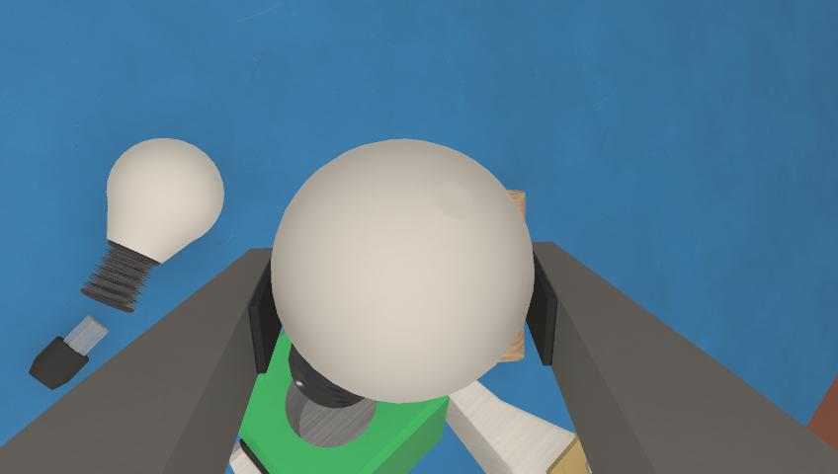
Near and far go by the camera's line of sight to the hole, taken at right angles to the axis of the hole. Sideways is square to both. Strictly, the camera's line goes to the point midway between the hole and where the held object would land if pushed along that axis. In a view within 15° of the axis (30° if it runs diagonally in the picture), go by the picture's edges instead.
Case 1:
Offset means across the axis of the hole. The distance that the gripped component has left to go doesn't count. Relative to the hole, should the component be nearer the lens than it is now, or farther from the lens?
Nearer

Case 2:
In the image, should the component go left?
Yes

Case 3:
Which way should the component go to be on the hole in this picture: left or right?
left

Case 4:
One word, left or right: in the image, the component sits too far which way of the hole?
right

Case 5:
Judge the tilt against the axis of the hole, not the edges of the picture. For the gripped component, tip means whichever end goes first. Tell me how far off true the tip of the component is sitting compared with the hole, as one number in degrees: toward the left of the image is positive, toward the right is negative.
18.6°

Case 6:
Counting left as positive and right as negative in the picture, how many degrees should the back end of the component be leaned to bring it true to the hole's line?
18.6°
